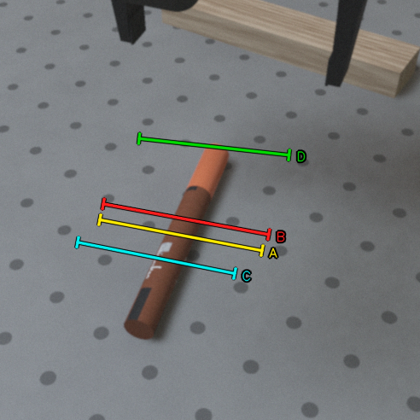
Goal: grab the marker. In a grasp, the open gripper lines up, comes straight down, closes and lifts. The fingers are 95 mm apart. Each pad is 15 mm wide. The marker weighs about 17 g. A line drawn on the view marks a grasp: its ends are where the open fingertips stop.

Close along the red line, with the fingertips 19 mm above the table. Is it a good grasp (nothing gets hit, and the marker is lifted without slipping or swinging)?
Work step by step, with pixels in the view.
Open fingertips: (103, 203) and (268, 234)
Way in: clear.
Between the pads: nothing. They close 3 mm short of it.
Answer: No
